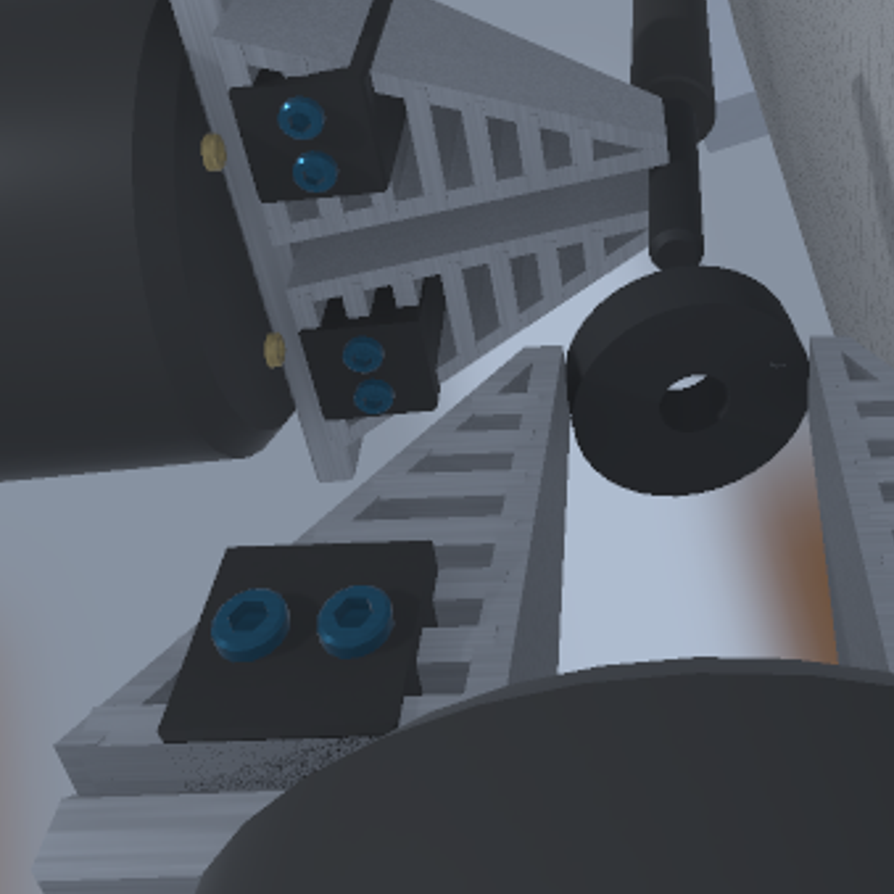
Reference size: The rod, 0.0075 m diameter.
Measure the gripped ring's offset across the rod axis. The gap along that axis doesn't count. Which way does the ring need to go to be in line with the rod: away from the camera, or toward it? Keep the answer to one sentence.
It needs to go toward the camera.
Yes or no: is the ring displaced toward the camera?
No
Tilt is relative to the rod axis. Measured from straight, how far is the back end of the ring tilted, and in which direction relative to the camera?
2°, toward the camera
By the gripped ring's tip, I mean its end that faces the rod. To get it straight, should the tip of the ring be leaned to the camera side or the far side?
Lean it 2° to the camera side.
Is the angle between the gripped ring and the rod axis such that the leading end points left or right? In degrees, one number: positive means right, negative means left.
-11
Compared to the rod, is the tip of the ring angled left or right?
Left.
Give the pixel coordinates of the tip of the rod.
(676,256)
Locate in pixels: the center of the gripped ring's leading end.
(680,361)
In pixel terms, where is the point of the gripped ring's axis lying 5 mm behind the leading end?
(689,388)
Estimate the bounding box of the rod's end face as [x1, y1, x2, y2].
[656, 240, 696, 271]
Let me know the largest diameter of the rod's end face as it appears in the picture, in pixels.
40
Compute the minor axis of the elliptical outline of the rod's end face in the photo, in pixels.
32
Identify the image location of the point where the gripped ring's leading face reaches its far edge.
(683,449)
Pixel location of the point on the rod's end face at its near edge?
(676,240)
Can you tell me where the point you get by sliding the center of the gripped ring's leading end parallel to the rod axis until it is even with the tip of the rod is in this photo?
(677,270)
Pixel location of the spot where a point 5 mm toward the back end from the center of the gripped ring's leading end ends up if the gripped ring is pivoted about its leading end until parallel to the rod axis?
(681,390)
